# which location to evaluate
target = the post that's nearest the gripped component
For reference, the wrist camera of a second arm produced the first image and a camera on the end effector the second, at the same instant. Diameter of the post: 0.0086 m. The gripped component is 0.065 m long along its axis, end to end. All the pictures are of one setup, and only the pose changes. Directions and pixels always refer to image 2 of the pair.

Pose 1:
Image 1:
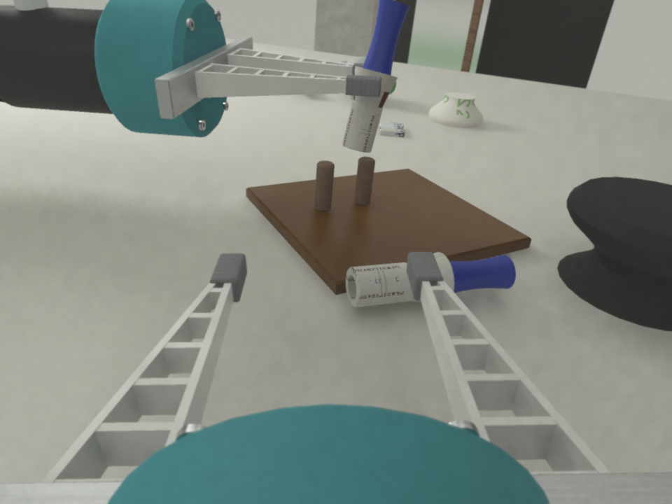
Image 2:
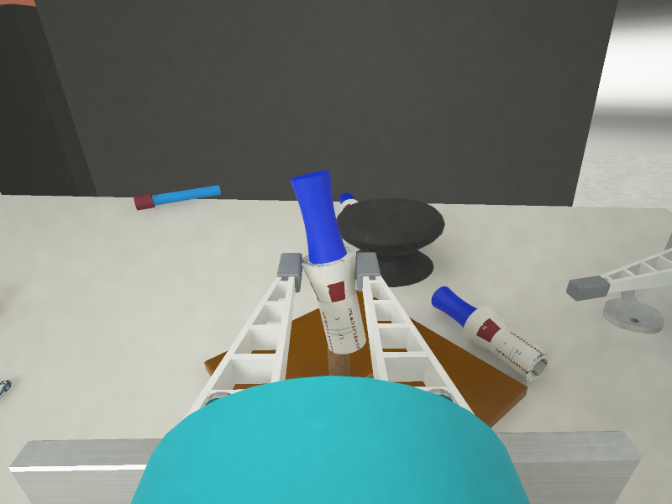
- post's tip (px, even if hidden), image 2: (337, 346)
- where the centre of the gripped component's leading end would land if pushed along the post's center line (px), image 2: (347, 355)
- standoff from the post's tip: 5.8 mm

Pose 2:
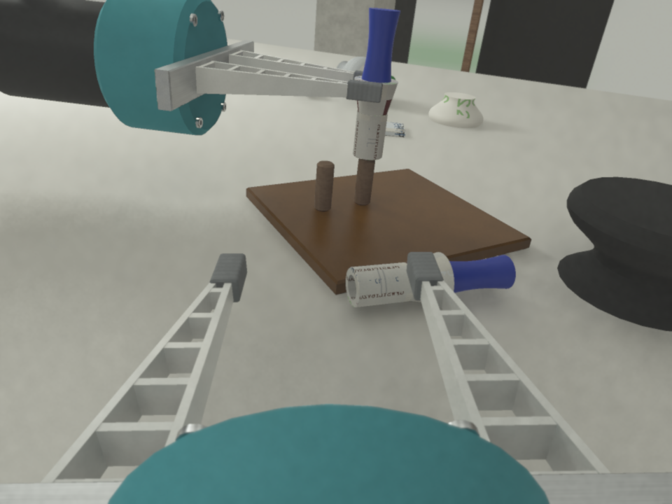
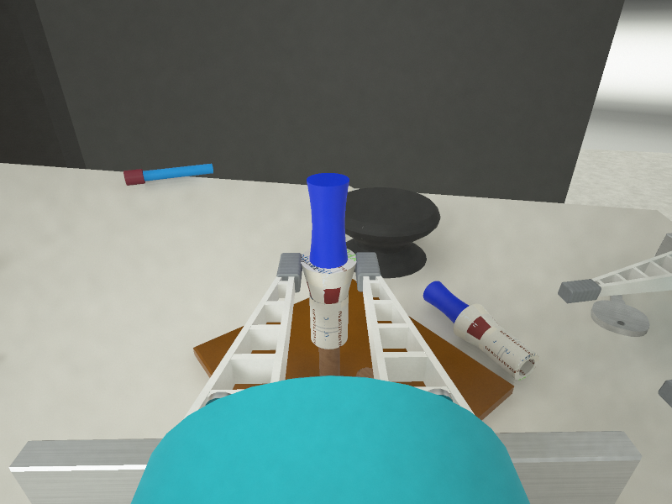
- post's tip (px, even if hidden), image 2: (329, 340)
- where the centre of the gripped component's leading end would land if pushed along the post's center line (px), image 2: (329, 340)
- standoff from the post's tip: 1.6 mm
